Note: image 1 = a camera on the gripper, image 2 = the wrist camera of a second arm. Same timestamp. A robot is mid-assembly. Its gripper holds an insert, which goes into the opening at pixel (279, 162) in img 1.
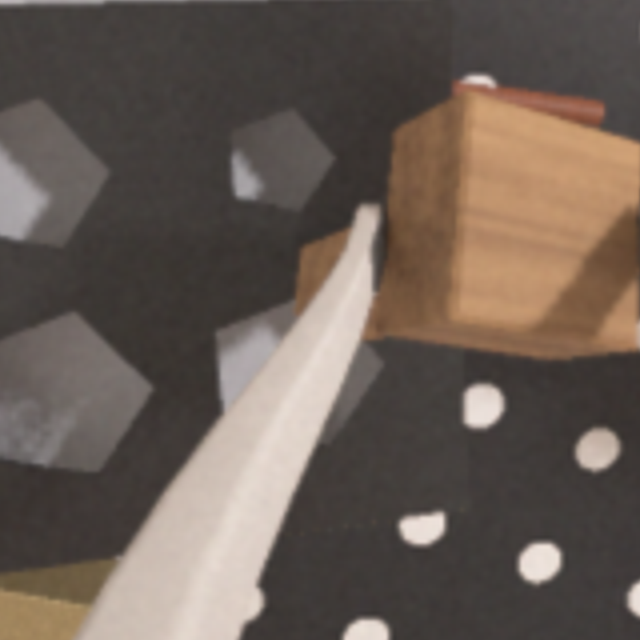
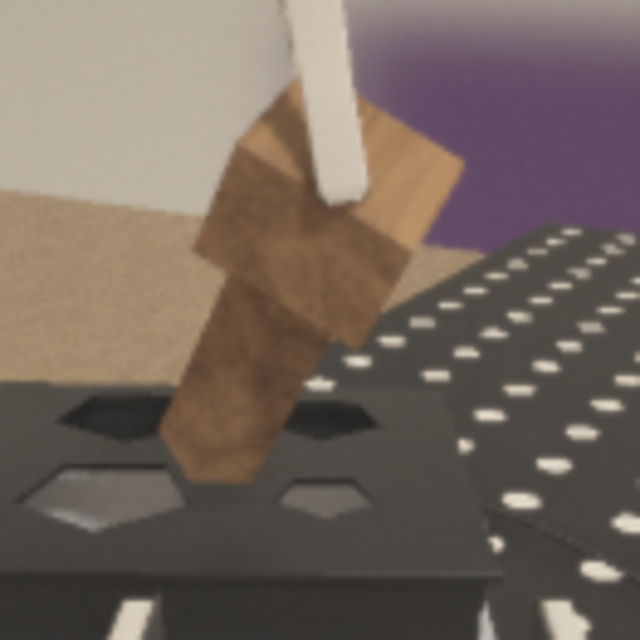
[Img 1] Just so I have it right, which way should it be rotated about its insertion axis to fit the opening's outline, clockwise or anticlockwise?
Anticlockwise
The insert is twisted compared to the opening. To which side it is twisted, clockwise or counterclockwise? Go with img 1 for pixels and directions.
Clockwise
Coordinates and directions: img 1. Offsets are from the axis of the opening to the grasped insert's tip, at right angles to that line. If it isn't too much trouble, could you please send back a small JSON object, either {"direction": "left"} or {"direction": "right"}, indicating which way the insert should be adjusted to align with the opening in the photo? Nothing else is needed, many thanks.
{"direction": "left"}
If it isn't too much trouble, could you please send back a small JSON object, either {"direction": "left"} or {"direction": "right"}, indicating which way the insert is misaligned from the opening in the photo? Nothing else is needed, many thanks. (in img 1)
{"direction": "right"}
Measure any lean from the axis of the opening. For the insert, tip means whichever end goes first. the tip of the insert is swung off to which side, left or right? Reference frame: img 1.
left
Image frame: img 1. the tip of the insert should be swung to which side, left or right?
right
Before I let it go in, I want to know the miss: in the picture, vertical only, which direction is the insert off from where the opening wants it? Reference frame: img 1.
Down
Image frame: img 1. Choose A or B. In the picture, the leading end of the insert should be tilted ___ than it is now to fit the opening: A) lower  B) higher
B
